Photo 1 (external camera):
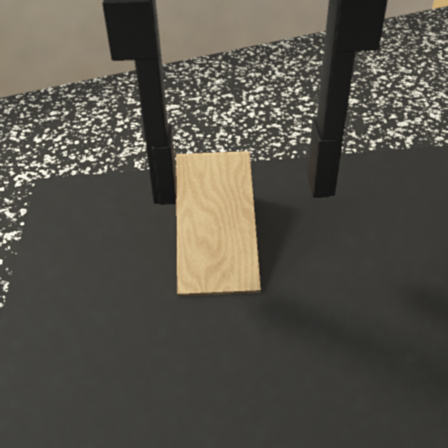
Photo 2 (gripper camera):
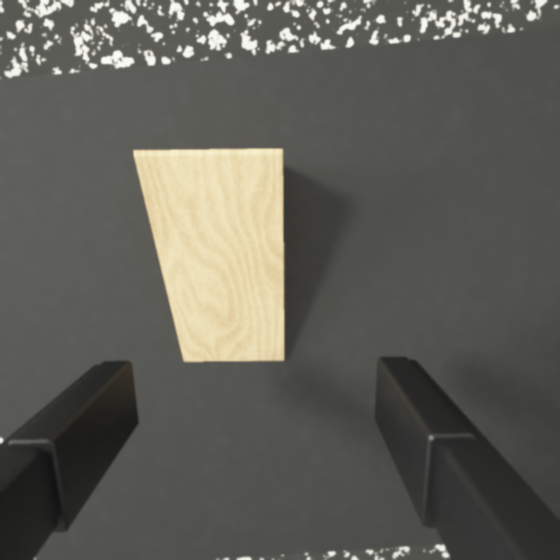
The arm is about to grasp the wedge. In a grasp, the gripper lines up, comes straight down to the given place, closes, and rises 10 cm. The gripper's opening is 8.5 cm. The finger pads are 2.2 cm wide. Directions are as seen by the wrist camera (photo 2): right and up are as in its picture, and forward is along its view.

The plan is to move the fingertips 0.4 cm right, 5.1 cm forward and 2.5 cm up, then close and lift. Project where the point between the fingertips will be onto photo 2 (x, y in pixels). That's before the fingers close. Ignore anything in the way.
(269, 308)

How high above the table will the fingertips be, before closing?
2.0 cm

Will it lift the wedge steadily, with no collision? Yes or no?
No
